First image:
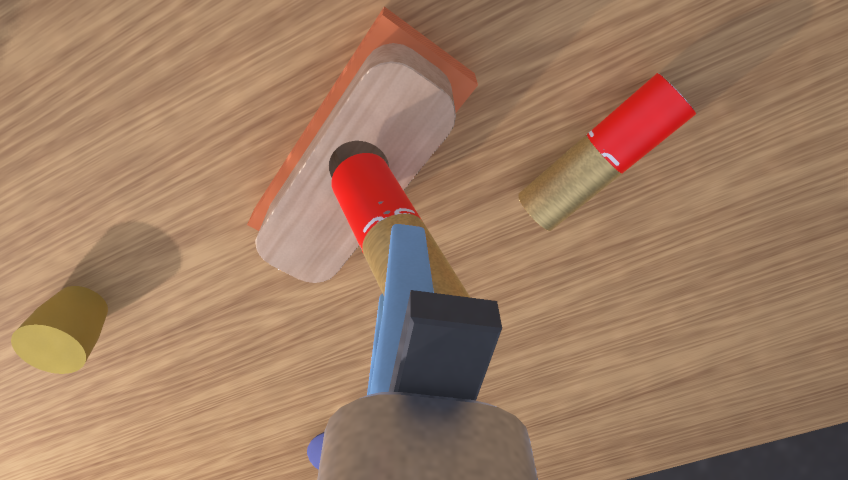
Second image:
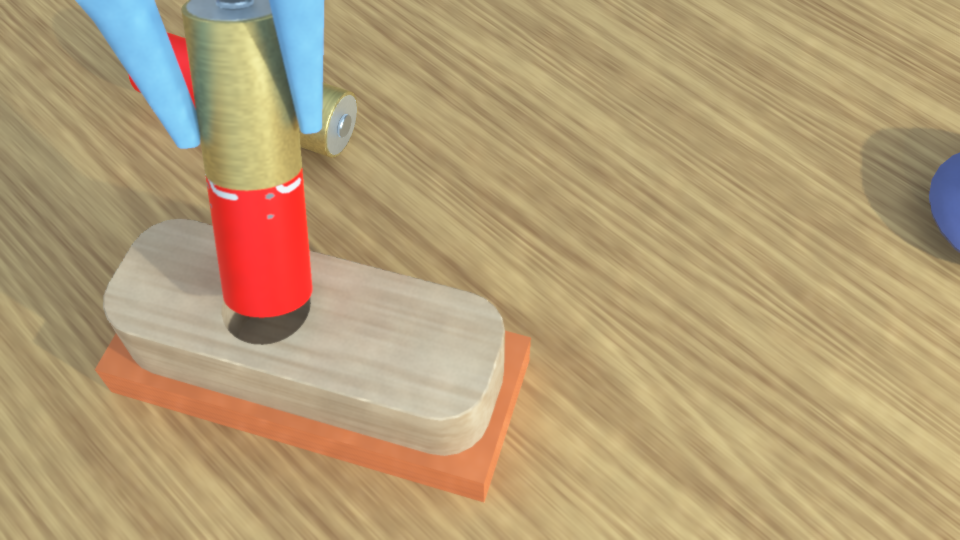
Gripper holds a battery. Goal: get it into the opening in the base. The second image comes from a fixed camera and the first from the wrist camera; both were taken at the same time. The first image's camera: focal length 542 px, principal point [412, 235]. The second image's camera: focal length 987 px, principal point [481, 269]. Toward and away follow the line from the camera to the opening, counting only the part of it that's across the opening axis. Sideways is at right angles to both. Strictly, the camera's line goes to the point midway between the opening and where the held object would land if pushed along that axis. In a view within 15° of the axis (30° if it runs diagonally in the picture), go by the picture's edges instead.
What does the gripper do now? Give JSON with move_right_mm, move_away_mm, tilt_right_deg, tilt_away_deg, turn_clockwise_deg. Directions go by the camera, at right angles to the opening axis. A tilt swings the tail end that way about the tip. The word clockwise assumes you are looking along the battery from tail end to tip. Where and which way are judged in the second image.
{"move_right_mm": -1.5, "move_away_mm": -0.5, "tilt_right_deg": -11, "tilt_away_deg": -22, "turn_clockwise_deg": 0}
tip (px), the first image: [360, 177]
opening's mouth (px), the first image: [359, 168]
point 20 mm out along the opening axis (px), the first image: [354, 197]
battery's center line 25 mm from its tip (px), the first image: [385, 222]
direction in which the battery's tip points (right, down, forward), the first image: [-0.38, -0.65, 0.66]
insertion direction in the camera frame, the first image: [0.00, -0.57, 0.82]
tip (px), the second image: [268, 292]
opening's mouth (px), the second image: [266, 305]
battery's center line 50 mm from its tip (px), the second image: [245, 97]
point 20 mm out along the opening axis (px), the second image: [249, 260]
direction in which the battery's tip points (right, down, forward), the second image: [-0.02, 0.84, 0.54]
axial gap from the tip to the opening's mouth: 4 mm
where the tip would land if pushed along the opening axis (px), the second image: [271, 302]
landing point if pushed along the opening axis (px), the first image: [361, 172]
